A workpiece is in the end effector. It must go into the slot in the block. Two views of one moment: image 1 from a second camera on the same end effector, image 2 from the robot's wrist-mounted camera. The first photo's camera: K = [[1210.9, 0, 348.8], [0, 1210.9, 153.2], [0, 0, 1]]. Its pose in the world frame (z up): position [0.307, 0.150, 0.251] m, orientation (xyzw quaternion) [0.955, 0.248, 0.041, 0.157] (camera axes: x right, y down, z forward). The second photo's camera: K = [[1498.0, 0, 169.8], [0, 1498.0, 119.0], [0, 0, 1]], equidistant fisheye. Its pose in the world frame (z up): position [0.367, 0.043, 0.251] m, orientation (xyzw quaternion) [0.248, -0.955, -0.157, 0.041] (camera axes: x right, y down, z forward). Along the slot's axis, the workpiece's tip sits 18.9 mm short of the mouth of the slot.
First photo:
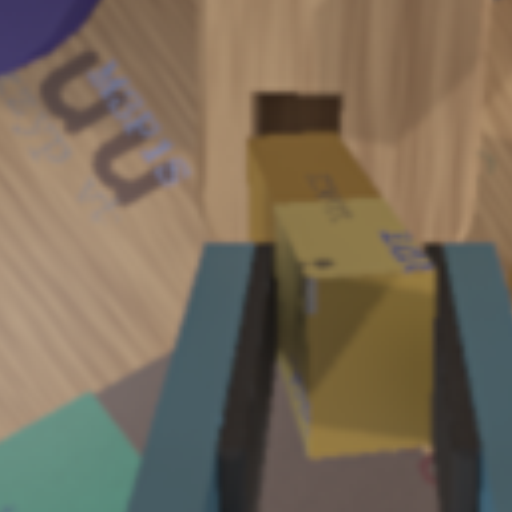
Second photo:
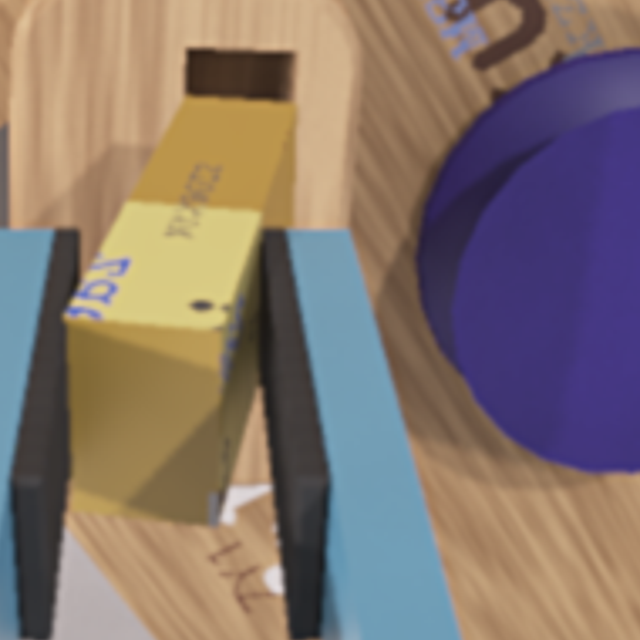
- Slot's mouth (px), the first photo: (294, 156)

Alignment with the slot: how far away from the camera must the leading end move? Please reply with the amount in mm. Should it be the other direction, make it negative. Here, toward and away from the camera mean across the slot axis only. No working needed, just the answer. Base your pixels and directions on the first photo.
-0.2
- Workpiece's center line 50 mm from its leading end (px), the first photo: (365, 351)

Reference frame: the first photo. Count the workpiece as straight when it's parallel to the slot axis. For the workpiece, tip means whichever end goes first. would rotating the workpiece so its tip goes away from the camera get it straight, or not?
no

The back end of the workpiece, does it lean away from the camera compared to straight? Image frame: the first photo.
No

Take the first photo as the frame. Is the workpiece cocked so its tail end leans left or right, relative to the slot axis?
Right

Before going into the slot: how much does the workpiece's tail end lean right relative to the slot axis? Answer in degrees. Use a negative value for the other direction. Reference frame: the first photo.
11
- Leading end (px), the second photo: (239, 180)
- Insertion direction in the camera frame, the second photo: [0.00, -0.32, 0.95]
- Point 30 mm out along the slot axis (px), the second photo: (249, 218)
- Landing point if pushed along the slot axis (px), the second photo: (233, 126)

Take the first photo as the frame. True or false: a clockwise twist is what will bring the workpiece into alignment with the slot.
True

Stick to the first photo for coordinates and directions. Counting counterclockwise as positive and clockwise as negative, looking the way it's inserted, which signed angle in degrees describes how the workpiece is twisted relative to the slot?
2°
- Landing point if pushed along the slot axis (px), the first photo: (298, 158)
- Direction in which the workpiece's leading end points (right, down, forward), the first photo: [-0.19, -0.27, 0.94]
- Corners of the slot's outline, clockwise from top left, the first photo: (250, 90), (343, 94), (337, 221), (248, 217)
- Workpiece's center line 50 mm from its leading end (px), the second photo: (151, 406)
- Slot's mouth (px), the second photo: (237, 128)
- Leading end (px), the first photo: (292, 201)
